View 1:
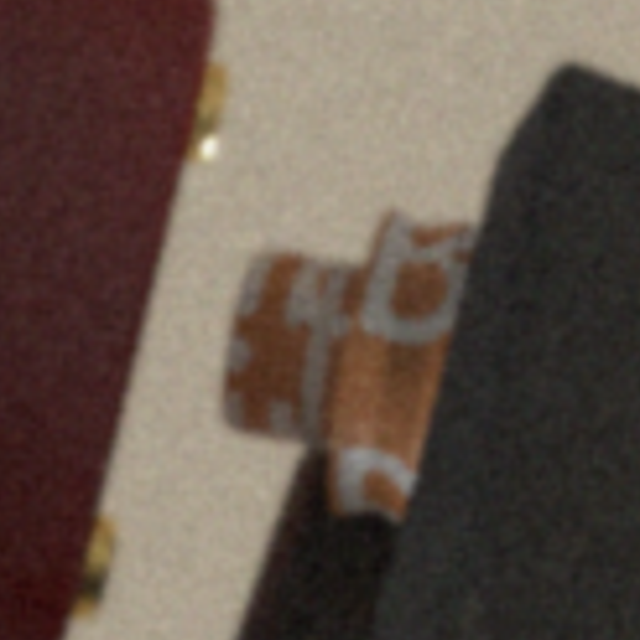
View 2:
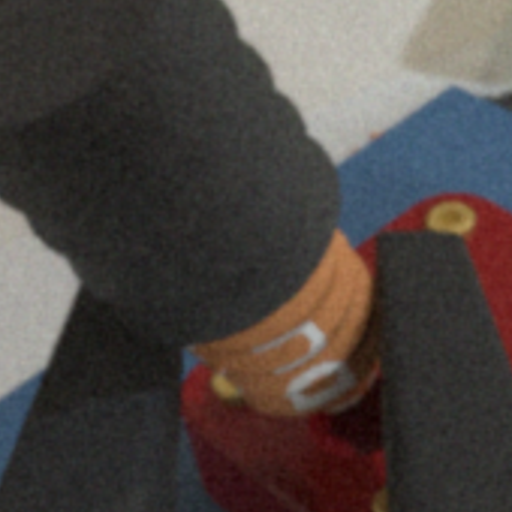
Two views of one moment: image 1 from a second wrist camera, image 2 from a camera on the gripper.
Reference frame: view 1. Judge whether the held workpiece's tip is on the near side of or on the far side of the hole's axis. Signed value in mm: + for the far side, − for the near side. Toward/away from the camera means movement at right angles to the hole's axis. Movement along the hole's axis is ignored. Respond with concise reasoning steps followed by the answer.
View 1: tip at (244, 339), hole at (117, 335)
View 2: tip at (333, 368), hole at (357, 413)
Let g be the gap along the axis, d the offset away from view 1's camera, and s the offset downward in view 1
s ≈ -1.1 mm
In view 1 it looks 5.4 mm out along the axis: 0.99 g - 0.11 d = 5.4
In view 2 it looks -1.2 mm across the axis (right is positive): 0.77 d + 0.64 s = -1.2
Solving: g = 5.4 mm, d = -0.6 mm
Answer: -0.6

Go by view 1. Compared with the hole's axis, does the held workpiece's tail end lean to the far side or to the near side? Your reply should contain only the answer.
Near side

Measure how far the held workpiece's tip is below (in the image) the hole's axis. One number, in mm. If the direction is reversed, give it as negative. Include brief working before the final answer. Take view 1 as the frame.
Tip at (244, 339), hole at (117, 335)
Gap along the axis ≈ 5.4 mm
Pushed straight in, it lands at (125, 310)
Its miss has a component of 26.0 px toward the top of the picture
Scale that way ≈ 22.76 px/mm
Offset = 26.0 / 22.76 = 1.1 mm
Answer: -1.1
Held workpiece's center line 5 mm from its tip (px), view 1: (355, 358)
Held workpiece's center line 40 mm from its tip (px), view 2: (78, 60)
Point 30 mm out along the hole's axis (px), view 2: (304, 130)
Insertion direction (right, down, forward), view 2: [0.13, 0.74, 0.66]
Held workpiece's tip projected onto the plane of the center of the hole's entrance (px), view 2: (342, 412)

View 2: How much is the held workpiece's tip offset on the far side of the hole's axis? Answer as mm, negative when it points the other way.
0.5
